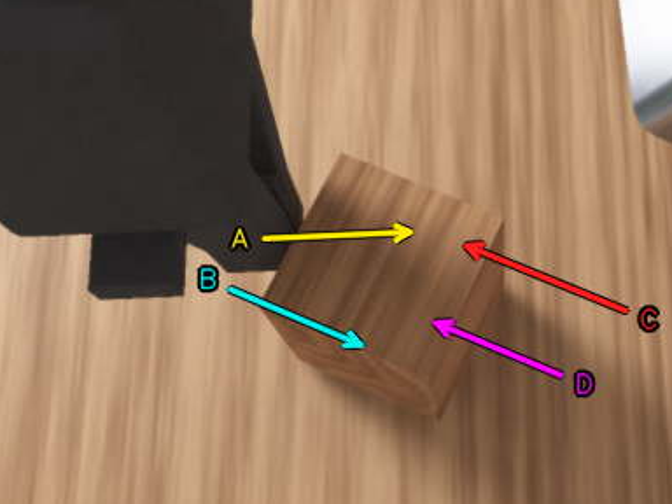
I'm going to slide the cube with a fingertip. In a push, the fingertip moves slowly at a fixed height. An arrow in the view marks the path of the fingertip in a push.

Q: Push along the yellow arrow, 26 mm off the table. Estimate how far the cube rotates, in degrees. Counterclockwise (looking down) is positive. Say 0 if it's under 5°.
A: -27

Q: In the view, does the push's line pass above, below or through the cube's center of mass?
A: Above it

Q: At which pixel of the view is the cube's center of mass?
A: [393, 294]

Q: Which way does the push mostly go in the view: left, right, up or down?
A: right
